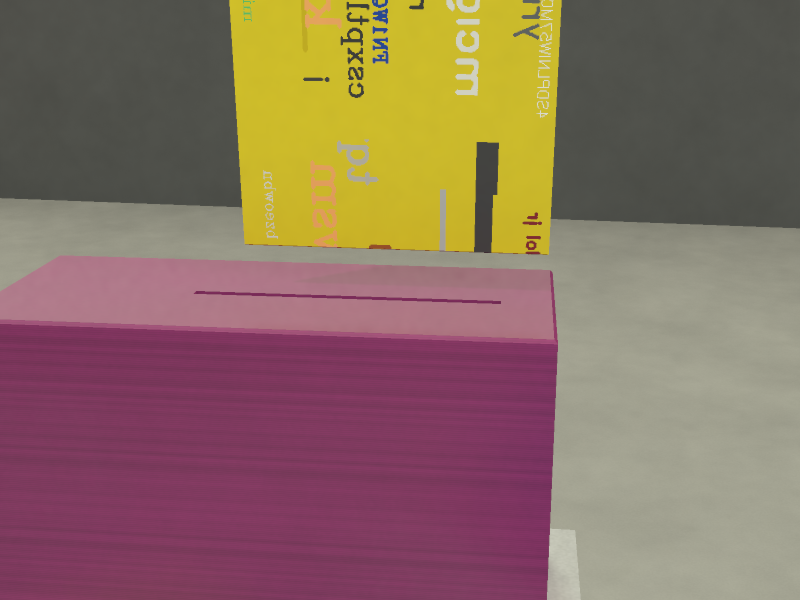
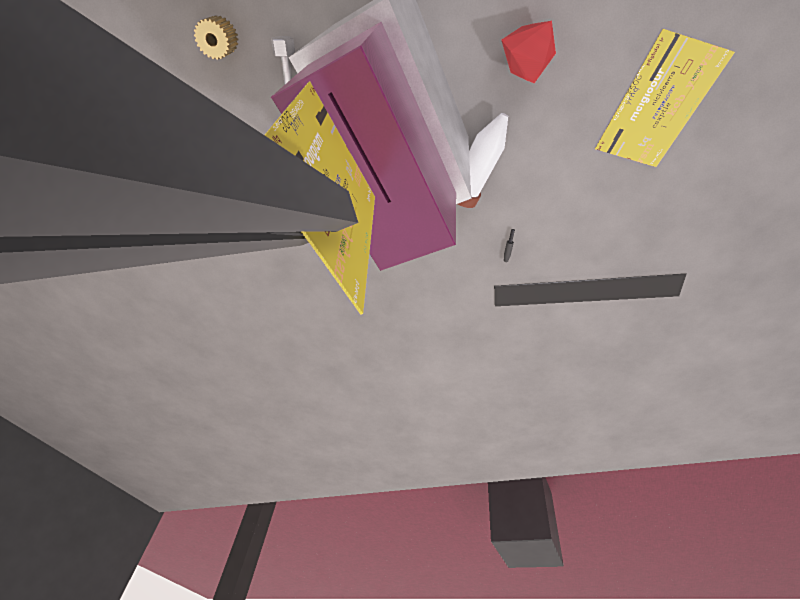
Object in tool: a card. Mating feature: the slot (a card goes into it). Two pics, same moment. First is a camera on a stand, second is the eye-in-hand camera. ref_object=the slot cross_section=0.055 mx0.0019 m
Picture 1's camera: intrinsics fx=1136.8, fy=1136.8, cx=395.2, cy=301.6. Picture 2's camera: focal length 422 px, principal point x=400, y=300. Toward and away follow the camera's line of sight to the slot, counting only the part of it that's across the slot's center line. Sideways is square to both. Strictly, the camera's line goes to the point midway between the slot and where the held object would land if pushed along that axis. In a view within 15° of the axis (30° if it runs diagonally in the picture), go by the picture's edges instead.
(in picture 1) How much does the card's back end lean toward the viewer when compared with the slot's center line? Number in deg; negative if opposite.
7
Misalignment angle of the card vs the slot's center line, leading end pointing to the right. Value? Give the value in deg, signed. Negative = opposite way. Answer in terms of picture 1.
1
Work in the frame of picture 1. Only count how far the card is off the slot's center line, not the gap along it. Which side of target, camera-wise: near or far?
Far.
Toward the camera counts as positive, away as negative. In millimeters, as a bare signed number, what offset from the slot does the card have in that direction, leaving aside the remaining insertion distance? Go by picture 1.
-1.1
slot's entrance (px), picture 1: x=345, y=297
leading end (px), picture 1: x=394, y=249
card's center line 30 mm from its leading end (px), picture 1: x=393, y=80
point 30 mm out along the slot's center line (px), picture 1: x=343, y=128
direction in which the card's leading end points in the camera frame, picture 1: [0.01, 0.92, 0.39]
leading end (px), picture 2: x=344, y=144
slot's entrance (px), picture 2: x=362, y=152
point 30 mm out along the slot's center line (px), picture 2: x=349, y=181
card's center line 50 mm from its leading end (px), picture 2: x=329, y=191
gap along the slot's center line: 8.5 mm
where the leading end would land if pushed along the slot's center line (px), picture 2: x=348, y=136
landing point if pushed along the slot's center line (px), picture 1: x=394, y=295
